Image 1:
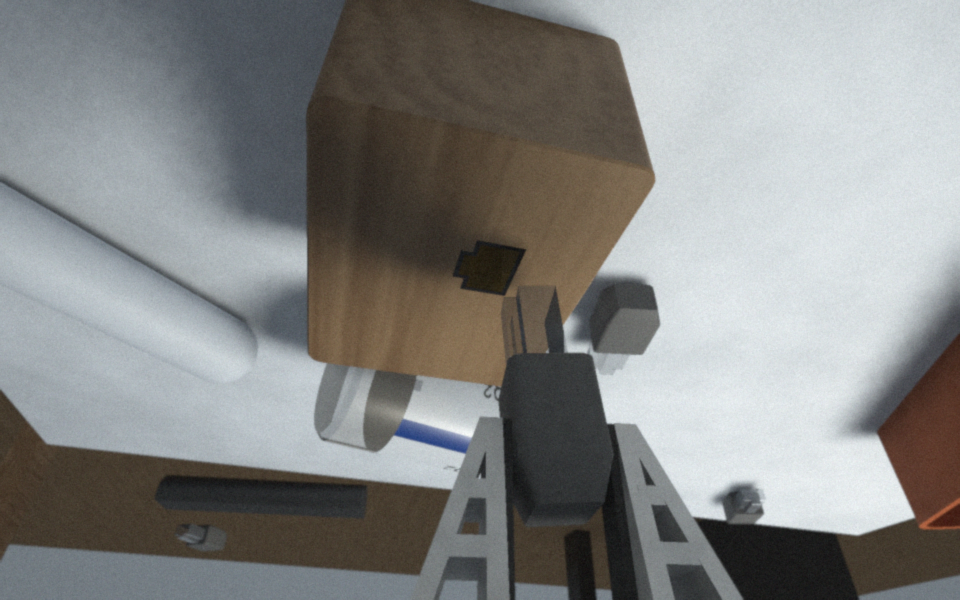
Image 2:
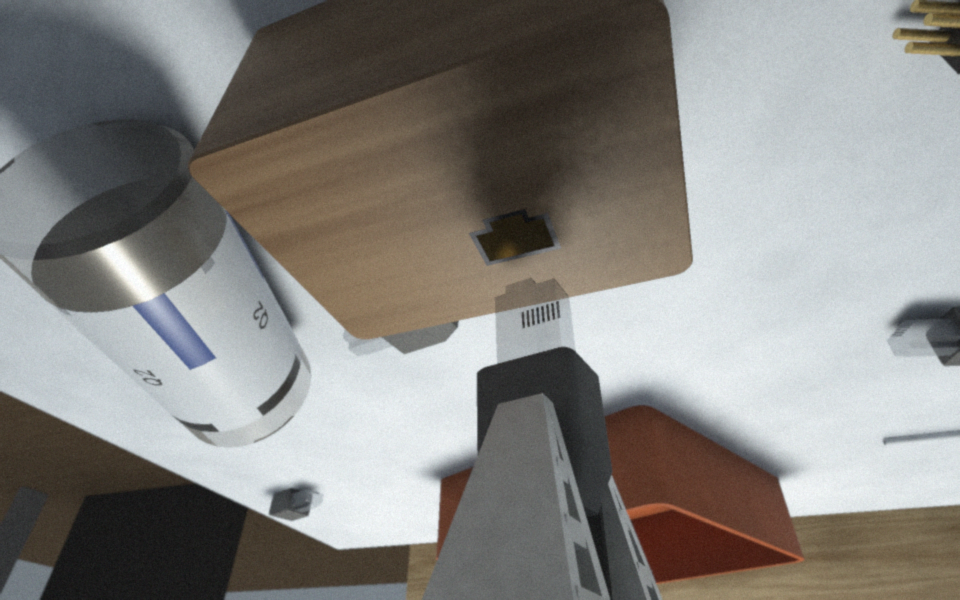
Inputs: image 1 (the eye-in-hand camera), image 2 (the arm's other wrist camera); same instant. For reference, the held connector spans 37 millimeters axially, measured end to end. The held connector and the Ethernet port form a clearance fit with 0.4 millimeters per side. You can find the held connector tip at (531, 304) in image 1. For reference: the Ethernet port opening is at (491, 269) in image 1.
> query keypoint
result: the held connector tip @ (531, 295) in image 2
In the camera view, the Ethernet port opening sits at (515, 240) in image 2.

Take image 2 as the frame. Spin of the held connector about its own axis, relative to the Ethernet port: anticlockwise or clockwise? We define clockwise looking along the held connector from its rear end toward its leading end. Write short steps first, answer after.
Across its leading end, its midline runs from (503, 304) to (561, 286)
Matched to the Ethernet port, that would run from (501, 302) to (563, 289)
So it's rolled about 9° anticlockwise
So: anticlockwise
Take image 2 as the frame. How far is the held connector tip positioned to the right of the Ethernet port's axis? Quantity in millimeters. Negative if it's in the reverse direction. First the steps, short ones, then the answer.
Leading end at (531, 295), Ethernet port at (515, 240)
Gap along the axis ≈ 7.1 mm
Pushed straight in, it lands at (530, 266)
Its miss has a component of 13.2 px to the right
Scale that way ≈ 5.51 px/mm
Offset = 13.2 / 5.51 = 2.4 mm
So: 2.4
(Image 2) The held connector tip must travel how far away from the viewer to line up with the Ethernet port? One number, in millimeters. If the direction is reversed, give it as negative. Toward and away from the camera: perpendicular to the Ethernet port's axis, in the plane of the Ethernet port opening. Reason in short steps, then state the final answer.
Image 2: leading end at (531, 295), Ethernet port at (515, 240)
Image 1: leading end at (531, 304), Ethernet port at (491, 269)
Let g be the gap along the axis, d the offset away from image 2's camera, and s the offset to the right in image 2
s ≈ 2.4 mm
In image 2 it looks 10.0 mm out along the axis: 0.73 g + 0.69 d - 0.01 s = 10.0
In image 1 it looks 7.3 mm across the axis (right is positive): 0.87 d + 0.5 s = 7.3
Solving: g = 7.1 mm, d = 7.0 mm
So: -7.0
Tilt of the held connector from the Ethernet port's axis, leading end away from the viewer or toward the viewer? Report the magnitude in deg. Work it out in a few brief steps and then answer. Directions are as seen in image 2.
Leading end at (531, 295)
10 mm back along its center line: (535, 345)
If it were straight, that would be at (534, 342)
The difference has a component of 2.5 px away from the viewer
At about 3.21 px/mm, that's 2.5 / 3.21 = 0.8 mm
Its rear end leans asin(0.8 / 10) = 5° that way, so its leading end points toward the viewer
So: toward, 5°
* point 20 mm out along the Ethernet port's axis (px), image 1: (491, 360)
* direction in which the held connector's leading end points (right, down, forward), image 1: [-0.06, -0.81, 0.59]
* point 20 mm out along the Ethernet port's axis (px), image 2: (519, 334)
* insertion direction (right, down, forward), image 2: [0.01, -0.80, 0.61]
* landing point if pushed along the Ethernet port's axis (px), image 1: (530, 274)
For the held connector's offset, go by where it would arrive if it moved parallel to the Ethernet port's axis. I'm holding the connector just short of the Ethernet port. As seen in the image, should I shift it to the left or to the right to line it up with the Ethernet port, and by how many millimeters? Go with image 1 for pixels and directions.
To the left, 7.2 mm
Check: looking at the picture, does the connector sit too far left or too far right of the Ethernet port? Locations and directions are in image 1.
Too far right
